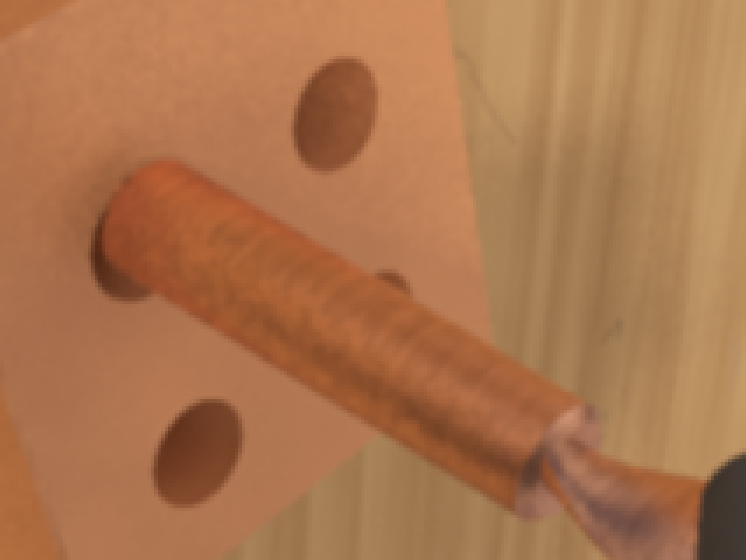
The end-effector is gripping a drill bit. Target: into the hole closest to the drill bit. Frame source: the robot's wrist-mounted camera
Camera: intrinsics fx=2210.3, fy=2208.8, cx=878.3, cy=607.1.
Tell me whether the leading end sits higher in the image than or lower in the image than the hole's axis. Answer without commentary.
higher
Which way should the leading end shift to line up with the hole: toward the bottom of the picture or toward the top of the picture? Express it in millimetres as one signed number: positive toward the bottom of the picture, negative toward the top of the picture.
2
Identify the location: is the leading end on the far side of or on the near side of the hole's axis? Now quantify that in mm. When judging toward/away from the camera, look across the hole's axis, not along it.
2 mm to the near side
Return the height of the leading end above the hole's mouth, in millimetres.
1
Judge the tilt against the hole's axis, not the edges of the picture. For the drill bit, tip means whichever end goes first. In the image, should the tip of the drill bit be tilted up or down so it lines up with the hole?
down
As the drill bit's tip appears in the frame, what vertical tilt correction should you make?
Tip tilted down
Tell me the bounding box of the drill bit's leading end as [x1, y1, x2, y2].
[102, 165, 178, 256]
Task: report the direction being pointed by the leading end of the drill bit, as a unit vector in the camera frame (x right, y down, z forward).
[-0.83, -0.50, 0.26]
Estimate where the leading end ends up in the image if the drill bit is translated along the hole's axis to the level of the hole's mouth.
(133, 207)
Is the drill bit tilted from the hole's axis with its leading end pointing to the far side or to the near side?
near side
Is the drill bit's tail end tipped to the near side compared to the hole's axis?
no
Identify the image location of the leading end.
(141, 211)
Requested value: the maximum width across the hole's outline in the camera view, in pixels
128
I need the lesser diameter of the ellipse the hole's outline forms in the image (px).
93
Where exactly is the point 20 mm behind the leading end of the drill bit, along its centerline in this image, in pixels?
(384, 358)
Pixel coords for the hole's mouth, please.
(141, 241)
